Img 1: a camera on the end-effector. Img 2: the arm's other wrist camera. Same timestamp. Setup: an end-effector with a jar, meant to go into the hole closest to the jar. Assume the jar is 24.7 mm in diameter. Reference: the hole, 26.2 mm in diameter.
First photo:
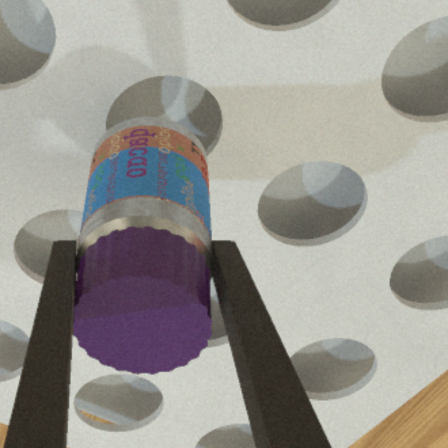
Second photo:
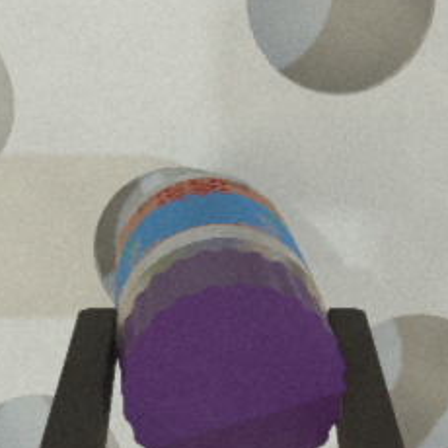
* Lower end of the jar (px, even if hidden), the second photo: [203, 254]
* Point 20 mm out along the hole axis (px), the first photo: [171, 180]
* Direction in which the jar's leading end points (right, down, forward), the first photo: [0.08, -0.55, 0.83]
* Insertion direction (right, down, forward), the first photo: [-0.01, -0.55, 0.83]
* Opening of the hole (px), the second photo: [180, 252]
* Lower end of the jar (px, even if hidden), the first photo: [149, 160]
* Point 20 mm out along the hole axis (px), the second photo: [173, 296]
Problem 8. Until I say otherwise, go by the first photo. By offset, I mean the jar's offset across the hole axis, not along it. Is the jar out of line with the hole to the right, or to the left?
left
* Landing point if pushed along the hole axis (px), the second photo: [205, 236]
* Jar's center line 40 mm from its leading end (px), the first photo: [142, 293]
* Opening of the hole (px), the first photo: [164, 126]
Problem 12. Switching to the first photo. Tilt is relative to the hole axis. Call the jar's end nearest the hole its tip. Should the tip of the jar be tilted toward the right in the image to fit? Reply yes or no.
no
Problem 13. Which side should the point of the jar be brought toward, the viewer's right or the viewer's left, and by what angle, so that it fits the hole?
The viewer's left, 5.3°
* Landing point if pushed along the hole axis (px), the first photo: [147, 136]
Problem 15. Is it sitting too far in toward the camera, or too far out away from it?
Too far out away from it
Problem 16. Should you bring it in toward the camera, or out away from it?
In toward the camera
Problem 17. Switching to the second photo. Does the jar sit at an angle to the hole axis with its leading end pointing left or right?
Left
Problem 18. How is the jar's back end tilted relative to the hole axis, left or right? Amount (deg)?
Right, 5.3°
